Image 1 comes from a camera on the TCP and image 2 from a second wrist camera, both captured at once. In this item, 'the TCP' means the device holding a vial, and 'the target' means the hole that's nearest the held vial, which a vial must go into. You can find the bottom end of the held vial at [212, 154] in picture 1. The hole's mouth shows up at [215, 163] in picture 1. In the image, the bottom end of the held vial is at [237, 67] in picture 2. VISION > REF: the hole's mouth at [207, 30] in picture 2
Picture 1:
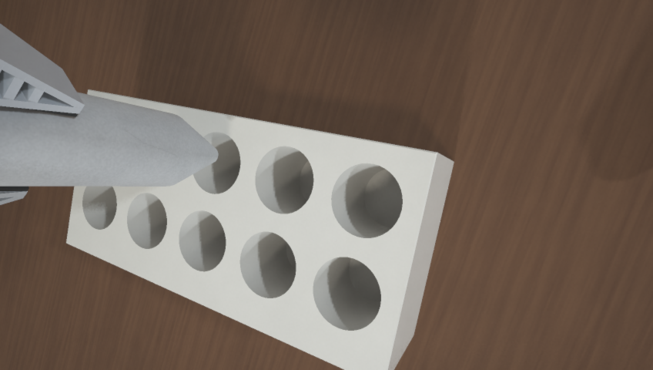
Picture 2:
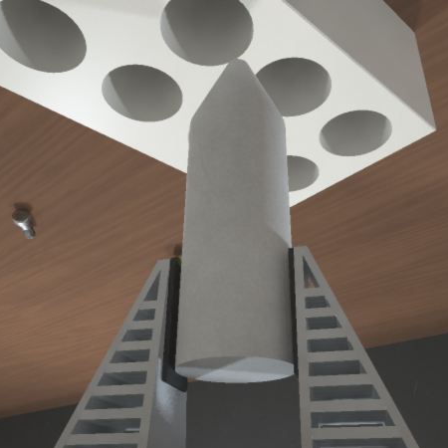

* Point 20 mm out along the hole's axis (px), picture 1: [183, 160]
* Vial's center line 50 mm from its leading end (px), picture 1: [101, 142]
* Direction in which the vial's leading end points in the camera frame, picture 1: [0.41, 0.00, 0.91]
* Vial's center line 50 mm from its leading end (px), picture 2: [237, 206]
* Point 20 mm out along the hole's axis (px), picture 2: [204, 76]
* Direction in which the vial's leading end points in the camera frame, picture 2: [0.00, -0.89, 0.45]
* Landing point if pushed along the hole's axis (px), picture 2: [238, 37]
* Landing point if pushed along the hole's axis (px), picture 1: [231, 157]
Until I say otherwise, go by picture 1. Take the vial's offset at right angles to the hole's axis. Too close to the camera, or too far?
Too close.
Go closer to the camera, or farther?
Farther.
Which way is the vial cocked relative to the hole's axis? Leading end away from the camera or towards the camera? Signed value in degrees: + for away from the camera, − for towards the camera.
0
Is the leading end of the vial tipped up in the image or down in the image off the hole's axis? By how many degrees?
0 degrees
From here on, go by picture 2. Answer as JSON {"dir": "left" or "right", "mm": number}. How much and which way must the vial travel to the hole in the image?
{"dir": "left", "mm": 9.9}
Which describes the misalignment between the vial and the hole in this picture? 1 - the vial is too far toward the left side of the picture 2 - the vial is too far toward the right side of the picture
2
